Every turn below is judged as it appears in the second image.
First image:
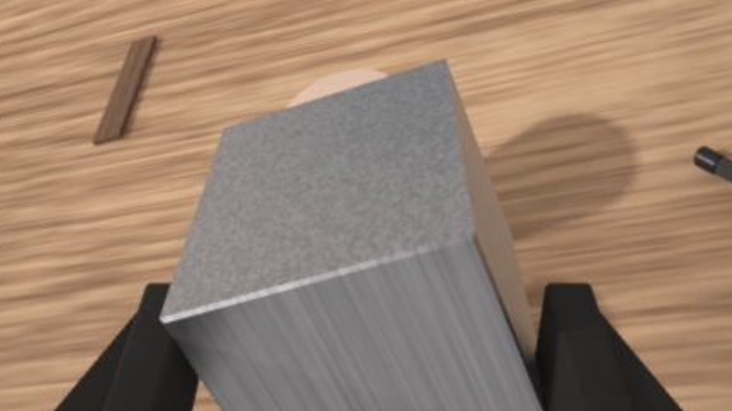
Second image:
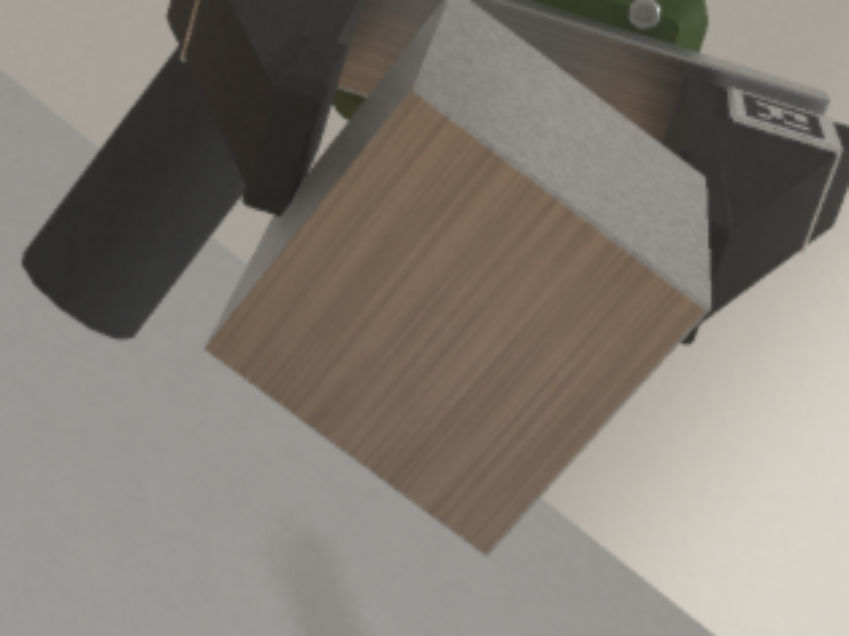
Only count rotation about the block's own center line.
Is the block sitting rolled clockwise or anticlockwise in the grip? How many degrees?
20.4° clockwise
